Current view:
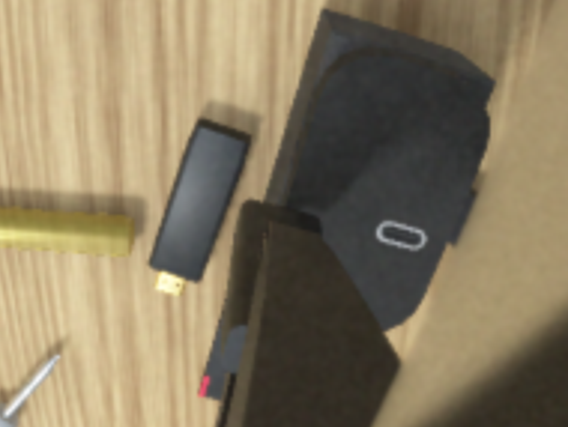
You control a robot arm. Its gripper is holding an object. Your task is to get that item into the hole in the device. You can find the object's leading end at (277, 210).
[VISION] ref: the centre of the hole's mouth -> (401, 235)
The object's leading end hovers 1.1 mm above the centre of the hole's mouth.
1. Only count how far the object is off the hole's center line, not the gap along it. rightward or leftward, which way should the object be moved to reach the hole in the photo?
rightward
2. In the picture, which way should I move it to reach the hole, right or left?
right
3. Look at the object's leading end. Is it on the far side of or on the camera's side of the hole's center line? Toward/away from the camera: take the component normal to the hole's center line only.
camera's side
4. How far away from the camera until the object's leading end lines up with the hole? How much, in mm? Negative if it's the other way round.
11
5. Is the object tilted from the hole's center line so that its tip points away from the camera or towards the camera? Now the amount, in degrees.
Hard to tell from this view: somewhere between 9.0° towards and 27.0° away. A closer look or another angle would help.
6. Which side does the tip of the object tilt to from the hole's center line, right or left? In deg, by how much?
Unclear from this view: somewhere between 21.0° left and 15.0° right. I'd look again from closer, or from another side.
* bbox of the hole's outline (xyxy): [380, 224, 422, 245]
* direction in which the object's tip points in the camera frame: [0.02, -0.49, 0.87]
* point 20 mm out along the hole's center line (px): (418, 285)
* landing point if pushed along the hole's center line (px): (277, 208)
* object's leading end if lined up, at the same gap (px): (402, 238)
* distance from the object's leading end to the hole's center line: 25 mm
